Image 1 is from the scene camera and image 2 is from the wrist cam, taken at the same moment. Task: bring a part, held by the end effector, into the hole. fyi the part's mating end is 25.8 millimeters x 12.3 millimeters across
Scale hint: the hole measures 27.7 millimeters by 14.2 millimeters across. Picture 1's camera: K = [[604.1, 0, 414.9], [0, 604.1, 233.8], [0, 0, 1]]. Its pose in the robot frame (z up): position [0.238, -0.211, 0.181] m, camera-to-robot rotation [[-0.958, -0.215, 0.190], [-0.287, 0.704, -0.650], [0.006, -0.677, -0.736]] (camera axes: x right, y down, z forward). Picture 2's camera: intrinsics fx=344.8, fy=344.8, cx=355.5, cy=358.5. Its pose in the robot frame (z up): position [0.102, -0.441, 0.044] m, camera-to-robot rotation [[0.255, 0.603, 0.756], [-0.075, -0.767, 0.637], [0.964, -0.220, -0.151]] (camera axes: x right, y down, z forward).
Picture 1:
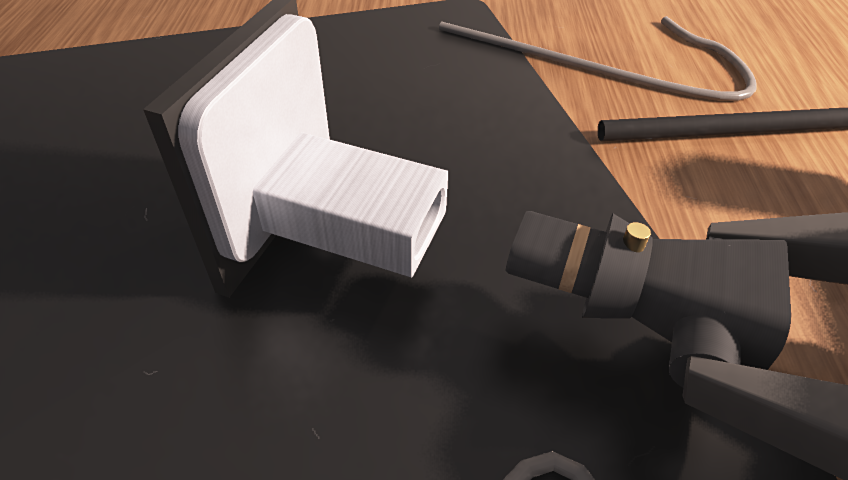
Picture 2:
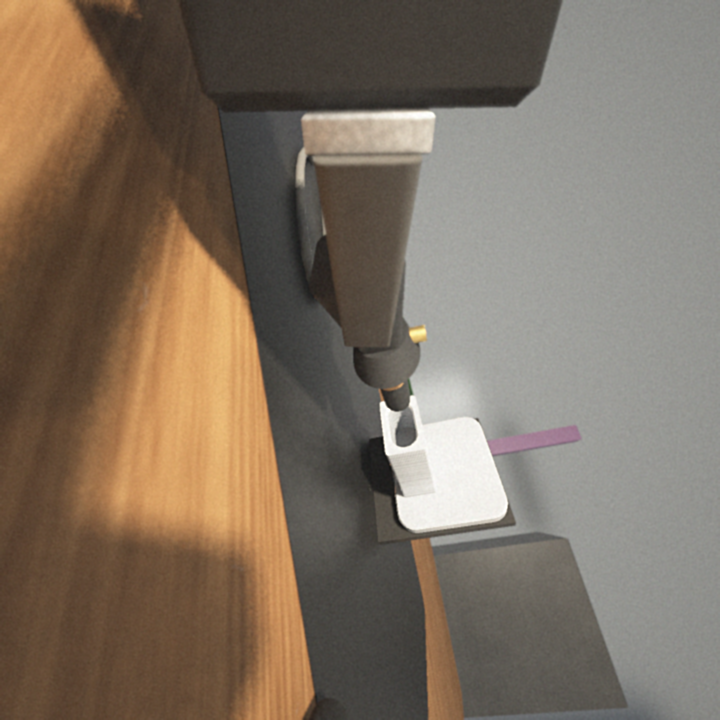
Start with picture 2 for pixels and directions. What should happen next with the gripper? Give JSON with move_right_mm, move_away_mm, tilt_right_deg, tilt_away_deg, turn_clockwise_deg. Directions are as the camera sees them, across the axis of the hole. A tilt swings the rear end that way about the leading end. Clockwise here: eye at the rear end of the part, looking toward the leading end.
{"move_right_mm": -2.8, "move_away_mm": 0.9, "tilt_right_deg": 0, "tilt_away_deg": 0, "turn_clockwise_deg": -3}

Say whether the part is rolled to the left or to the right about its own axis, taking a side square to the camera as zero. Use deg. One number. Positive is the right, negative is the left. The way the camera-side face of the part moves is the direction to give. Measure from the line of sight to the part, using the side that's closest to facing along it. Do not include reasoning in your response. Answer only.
-8

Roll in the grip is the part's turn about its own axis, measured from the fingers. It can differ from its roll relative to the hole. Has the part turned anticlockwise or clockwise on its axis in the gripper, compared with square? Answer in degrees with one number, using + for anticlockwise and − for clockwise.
0
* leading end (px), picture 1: (516, 240)
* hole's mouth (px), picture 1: (430, 223)
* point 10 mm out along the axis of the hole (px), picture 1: (457, 231)
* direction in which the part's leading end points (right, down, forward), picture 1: [-0.93, -0.28, 0.25]
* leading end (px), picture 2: (396, 390)
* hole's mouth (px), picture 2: (401, 423)
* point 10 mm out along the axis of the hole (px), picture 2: (398, 413)
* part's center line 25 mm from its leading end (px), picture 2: (386, 356)
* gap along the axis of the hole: 30 mm
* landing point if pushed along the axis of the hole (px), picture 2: (406, 423)
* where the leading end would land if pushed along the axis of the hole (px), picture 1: (430, 216)

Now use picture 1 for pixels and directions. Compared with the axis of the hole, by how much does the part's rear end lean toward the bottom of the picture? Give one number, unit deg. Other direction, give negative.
0
